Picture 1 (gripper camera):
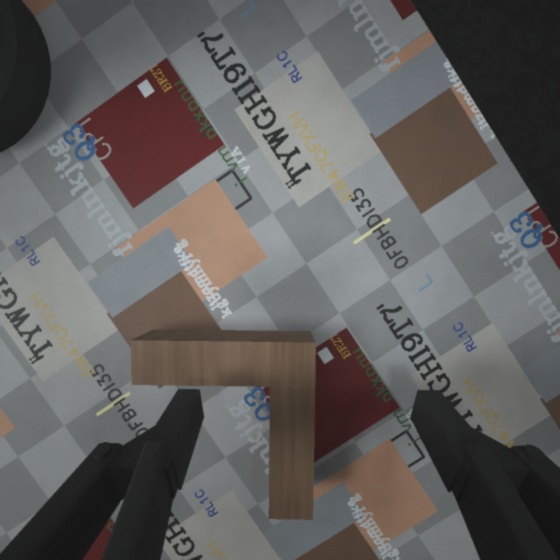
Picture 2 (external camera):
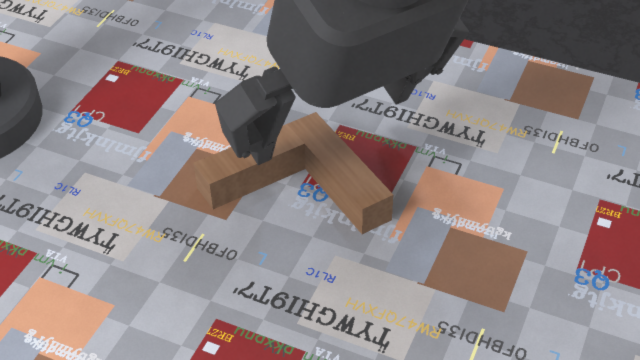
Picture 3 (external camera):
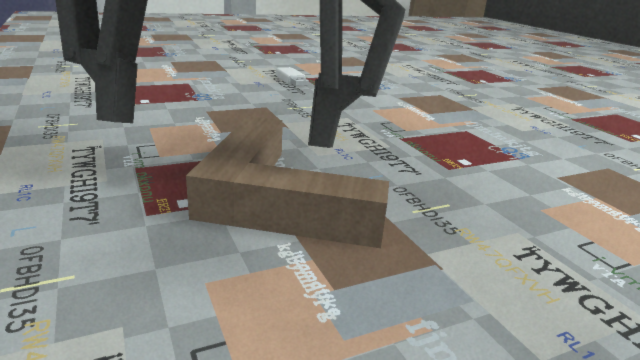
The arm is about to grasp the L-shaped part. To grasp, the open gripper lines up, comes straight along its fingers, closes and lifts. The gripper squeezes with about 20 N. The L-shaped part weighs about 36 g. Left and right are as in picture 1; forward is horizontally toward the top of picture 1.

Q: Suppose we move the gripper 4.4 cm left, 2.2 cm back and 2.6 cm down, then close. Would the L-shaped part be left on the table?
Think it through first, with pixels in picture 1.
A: Open fingertips: (132, 418) and (299, 419)
Their height above the table: 0.6 cm
Way in: a finger hits the L-shaped part at (313, 466).
Answer: Yes

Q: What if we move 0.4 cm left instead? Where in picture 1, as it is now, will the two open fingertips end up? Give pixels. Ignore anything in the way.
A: (191, 403) and (402, 404)

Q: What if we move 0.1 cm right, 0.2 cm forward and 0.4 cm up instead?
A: (200, 404) and (420, 405)

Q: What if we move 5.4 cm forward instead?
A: (200, 270) and (416, 270)
